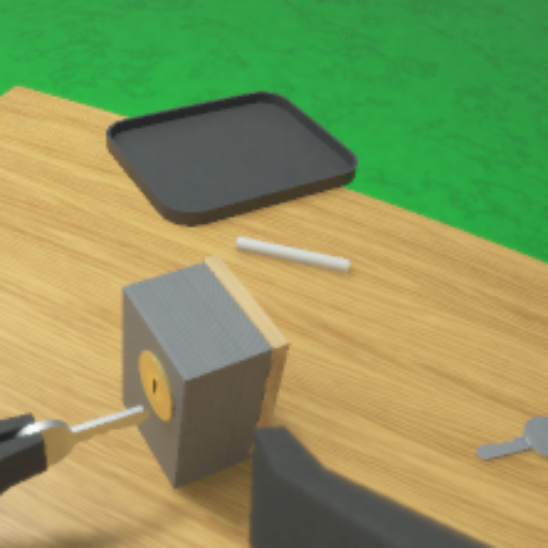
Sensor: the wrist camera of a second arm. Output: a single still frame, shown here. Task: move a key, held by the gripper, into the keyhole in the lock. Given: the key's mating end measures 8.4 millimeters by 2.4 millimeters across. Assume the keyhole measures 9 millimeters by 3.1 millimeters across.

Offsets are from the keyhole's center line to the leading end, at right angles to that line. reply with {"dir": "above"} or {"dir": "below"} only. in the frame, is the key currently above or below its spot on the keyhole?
{"dir": "below"}

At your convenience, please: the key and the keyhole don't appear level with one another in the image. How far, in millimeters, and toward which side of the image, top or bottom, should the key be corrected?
Toward the top, 8.8 mm
